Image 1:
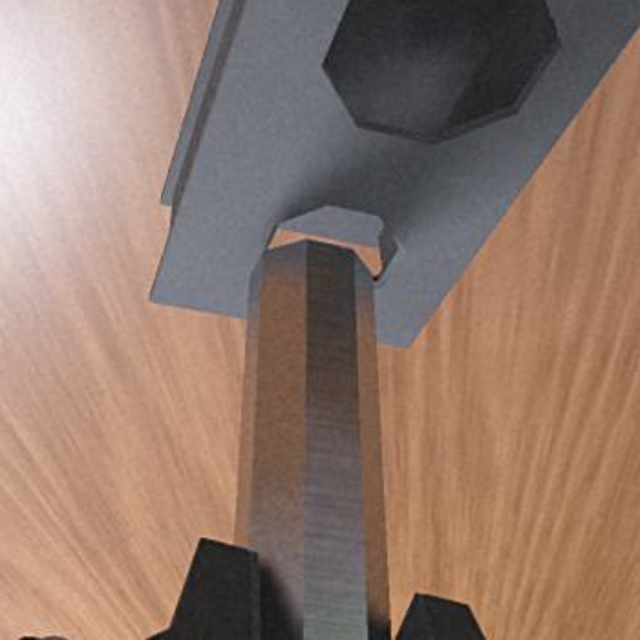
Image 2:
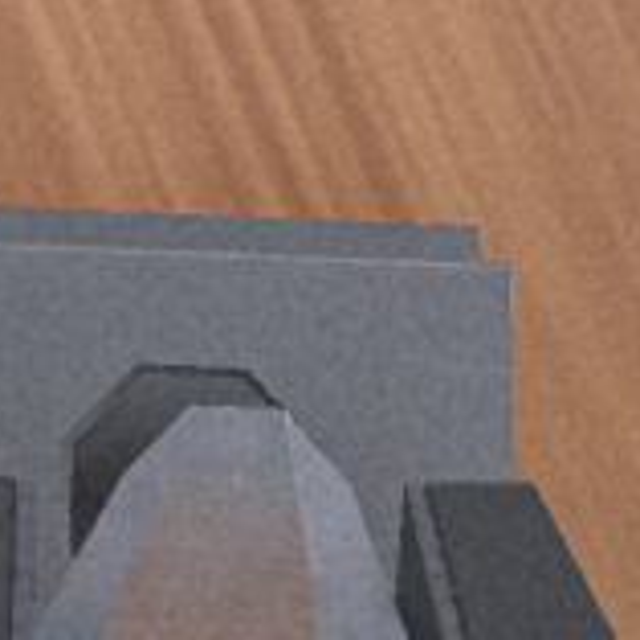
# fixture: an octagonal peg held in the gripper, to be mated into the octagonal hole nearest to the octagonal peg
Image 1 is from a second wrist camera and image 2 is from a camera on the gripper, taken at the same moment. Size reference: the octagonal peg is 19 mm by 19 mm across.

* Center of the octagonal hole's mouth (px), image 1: (331, 257)
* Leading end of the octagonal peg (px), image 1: (310, 270)
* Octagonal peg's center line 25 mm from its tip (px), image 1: (310, 409)
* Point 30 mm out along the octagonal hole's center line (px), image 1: (344, 410)
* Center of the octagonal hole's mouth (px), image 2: (190, 507)
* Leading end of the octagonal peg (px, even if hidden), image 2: (236, 526)
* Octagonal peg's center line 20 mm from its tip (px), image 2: (233, 565)
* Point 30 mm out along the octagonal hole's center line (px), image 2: (171, 622)
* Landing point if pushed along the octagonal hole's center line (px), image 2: (237, 513)
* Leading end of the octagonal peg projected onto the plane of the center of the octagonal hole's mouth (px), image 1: (309, 252)
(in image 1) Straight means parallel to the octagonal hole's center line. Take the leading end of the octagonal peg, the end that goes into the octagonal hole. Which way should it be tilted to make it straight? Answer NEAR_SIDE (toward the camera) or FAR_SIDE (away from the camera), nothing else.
FAR_SIDE
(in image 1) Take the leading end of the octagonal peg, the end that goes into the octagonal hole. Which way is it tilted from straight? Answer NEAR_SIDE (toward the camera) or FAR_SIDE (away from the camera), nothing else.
NEAR_SIDE
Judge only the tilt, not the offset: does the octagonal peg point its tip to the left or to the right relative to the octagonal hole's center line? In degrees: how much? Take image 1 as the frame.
3 degrees right
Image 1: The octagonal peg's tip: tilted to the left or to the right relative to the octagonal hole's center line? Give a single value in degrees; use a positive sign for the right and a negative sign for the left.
3
